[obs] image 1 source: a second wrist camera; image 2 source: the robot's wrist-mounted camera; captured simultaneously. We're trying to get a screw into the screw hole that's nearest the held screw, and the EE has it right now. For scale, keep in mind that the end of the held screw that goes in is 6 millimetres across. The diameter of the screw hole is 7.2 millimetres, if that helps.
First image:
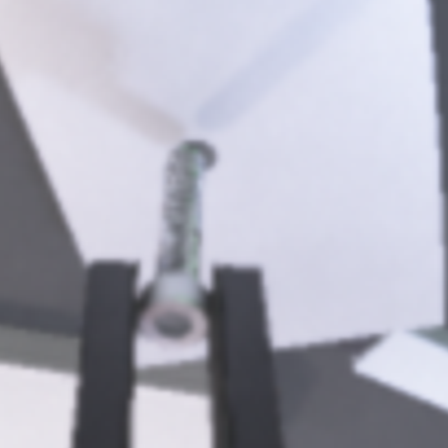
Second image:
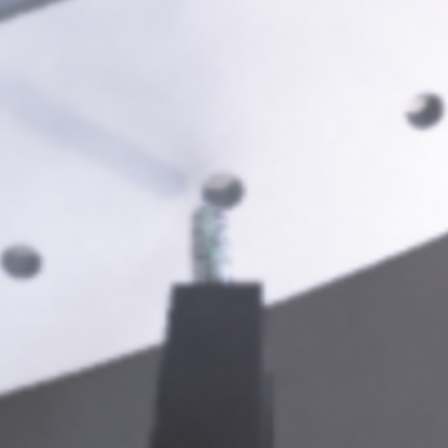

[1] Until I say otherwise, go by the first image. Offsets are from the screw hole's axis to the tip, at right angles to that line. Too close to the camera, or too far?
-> Too close.
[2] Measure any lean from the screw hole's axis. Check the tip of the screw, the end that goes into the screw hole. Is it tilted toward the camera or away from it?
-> Away from it
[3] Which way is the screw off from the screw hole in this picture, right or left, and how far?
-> Left, 2 mm
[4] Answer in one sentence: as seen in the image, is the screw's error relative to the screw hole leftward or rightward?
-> Its error is leftward.
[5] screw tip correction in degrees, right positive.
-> -2.4
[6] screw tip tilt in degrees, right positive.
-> 2.4
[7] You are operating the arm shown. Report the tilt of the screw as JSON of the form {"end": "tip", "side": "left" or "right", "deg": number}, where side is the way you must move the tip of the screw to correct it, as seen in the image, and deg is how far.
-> {"end": "tip", "side": "left", "deg": 2.4}
